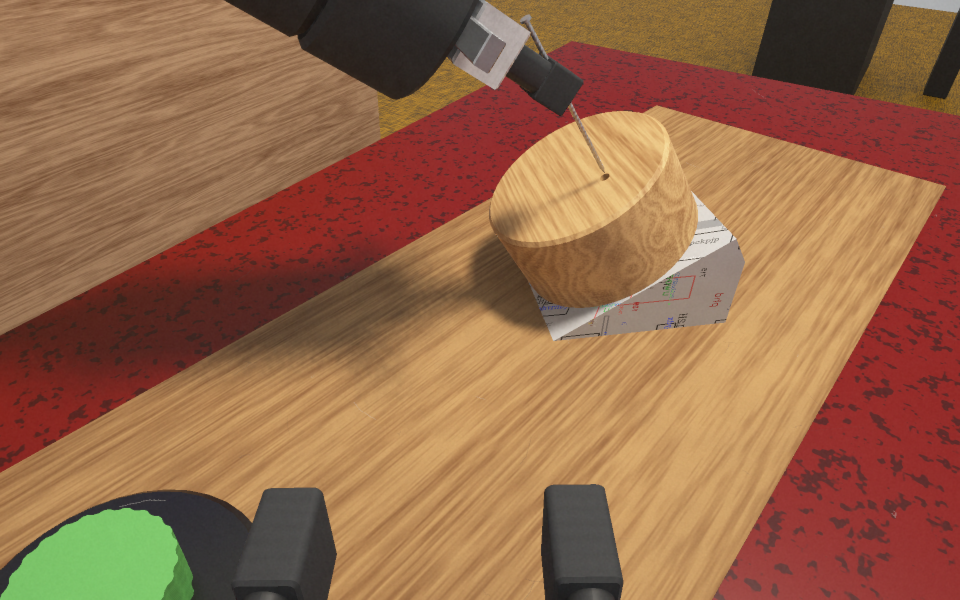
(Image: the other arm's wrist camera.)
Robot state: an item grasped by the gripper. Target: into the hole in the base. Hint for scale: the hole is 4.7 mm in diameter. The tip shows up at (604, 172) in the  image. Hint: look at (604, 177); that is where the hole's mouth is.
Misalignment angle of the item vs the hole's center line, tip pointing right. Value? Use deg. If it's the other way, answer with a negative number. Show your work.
Tip at (604, 172)
50 mm back along its center line: (556, 78)
If it were straight, that would be at (556, 78)
The difference has a component of 0.6 px left
At about 2.62 px/mm, that's 0.6 / 2.62 = 0.2 mm
Its tail end leans asin(0.2 / 50) = 0° that way
Answer: 0
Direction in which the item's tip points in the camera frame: [0.50, 0.63, 0.60]
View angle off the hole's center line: 56°
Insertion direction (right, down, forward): [0.50, 0.63, 0.60]
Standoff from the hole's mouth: 2.2 mm
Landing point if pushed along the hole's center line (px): (606, 176)
